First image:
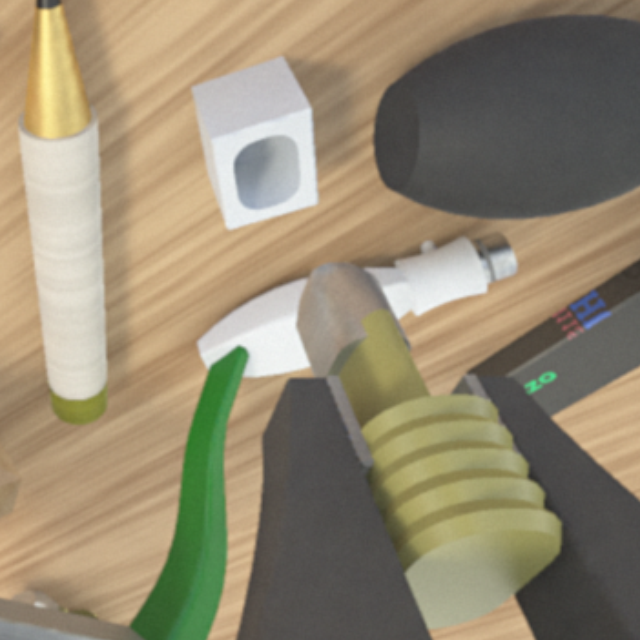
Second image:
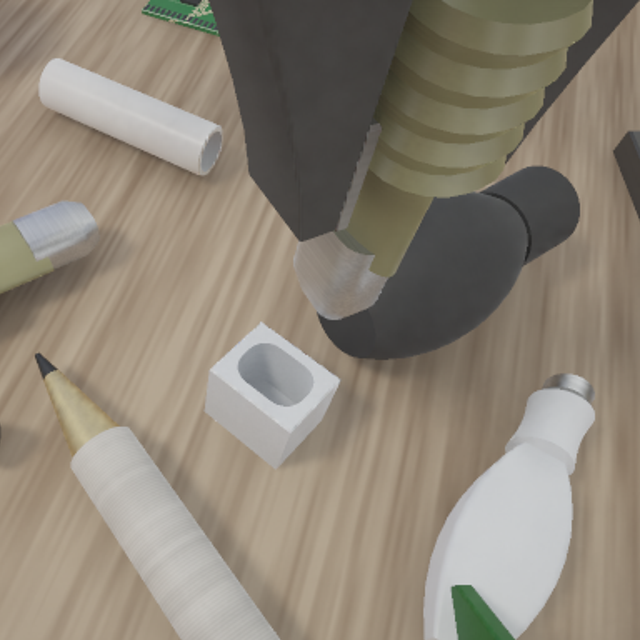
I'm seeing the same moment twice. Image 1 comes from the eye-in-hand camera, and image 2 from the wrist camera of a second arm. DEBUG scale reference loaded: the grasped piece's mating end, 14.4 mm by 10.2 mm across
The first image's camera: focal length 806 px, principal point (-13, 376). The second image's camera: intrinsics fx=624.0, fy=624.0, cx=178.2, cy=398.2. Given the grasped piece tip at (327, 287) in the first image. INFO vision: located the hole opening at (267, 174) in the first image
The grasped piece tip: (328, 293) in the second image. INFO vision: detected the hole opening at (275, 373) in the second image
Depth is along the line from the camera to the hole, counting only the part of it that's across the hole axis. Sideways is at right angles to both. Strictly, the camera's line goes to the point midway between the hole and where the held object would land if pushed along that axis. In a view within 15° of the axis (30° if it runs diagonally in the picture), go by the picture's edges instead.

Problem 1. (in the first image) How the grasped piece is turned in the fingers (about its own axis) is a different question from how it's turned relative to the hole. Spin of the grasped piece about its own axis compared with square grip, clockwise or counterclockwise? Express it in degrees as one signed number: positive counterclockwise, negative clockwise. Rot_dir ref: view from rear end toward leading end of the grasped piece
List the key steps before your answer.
Across its leading end, its midline runs from (304, 287) to (350, 286)
Square in the fingers, that would run from (304, 287) to (350, 286)
So it's rolled about 0°
=> 0

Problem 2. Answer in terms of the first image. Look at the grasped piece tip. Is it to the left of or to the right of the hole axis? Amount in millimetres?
right, 1.4 mm

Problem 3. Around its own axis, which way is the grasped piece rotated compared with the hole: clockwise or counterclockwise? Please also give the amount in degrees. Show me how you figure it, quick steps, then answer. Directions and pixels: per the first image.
Across its leading end, its midline runs from (304, 287) to (350, 286)
Matched to the hole, that would run from (303, 293) to (351, 280)
So it's rolled about 22° clockwise
=> clockwise, 22 degrees

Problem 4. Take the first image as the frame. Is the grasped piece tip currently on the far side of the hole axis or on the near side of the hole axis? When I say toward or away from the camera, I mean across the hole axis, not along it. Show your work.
The first image: leading end at (327, 287), hole at (267, 174)
The second image: leading end at (328, 293), hole at (275, 373)
Let g be the gap along the axis, d the offset away from the first image's camera, and s the offset to the right in the first image
s ≈ 1.4 mm
In the first image it looks 20.0 mm out along the axis: 0.63 g + 0.77 d - 0.01 s = 20.0
In the second image it looks 4.5 mm across the axis (right is positive): 0.98 d + 0.22 s = 4.5
Solving: g = 26.5 mm, d = 4.3 mm
=> far side
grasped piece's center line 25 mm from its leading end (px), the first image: (383, 412)
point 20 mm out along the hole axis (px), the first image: (299, 247)
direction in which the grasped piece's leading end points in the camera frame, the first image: [-0.03, -0.76, 0.65]
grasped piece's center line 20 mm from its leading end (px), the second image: (365, 199)
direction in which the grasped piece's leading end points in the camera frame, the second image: [-0.03, 0.48, 0.88]
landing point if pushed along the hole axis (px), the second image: (297, 378)
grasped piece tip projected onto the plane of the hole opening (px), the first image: (282, 187)
